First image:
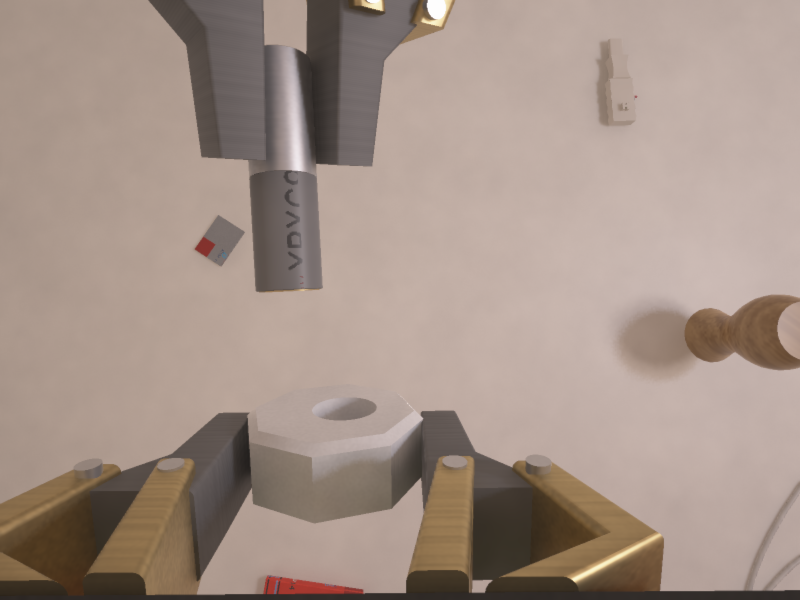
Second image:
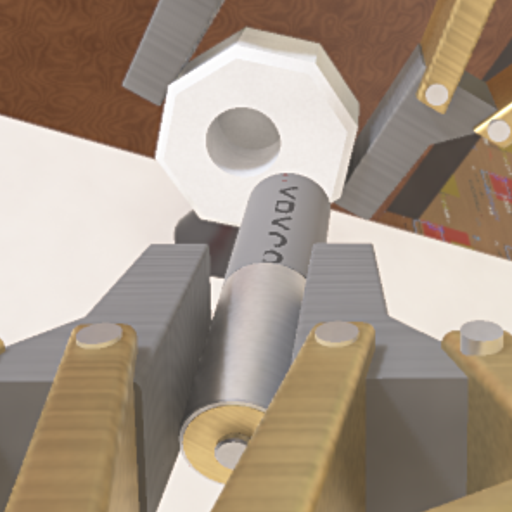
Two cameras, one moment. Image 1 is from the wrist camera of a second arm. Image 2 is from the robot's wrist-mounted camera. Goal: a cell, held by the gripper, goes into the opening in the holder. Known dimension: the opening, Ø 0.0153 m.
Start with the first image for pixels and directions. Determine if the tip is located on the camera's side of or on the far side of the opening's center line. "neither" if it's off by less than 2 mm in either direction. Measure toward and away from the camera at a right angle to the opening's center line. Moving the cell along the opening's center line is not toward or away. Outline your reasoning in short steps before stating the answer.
The first image: tip at [289, 291], opening at [344, 408]
The second image: tip at [289, 207], opening at [243, 142]
Let g be the gap along the axis, d the offset away from the first image's camera, and s the offset to the right in the first image
s ≈ -11.4 mm
In the first image it looks 25.5 mm out along the axis: 0.94 g + 0.35 d + 0.02 s = 25.5
In the second image it looks 7.6 mm out along the axis: 0.41 g + 0.91 d = 7.6
Solving: g = 29.2 mm, d = -4.8 mm
So: camera's side
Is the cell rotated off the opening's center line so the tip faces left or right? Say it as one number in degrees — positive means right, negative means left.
+1
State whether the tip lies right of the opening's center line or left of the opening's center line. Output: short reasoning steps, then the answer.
Tip at [289, 291], opening at [344, 408]
Gap along the axis ≈ 29.1 mm
Pushed straight in, it lands at [295, 418]
Its miss has a component of 49.8 px left
Scale that way ≈ 4.37 px/mm
Offset = 49.8 / 4.37 = 11.4 mm
So: left
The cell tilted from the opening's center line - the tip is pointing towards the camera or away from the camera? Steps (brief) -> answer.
If it were straight, the cell would be seen about 83° from end-on
It's seen about 90° from end-on
Its back end leans 90 - 83 = 7° away from the camera, so its tip points towards the camera
So: towards
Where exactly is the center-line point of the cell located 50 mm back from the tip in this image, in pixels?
[277, 59]
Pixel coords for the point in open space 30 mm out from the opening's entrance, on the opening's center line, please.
[341, 283]
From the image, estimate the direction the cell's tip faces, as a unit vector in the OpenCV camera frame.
[0.05, 1.00, 0.02]
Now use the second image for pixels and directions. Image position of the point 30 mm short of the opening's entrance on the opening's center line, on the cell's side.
[216, 210]
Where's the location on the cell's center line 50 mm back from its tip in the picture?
[236, 447]
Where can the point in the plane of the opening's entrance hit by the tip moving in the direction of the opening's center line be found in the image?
[303, 142]
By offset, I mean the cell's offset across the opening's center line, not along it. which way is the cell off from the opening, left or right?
right
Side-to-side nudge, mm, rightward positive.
-11.7 mm
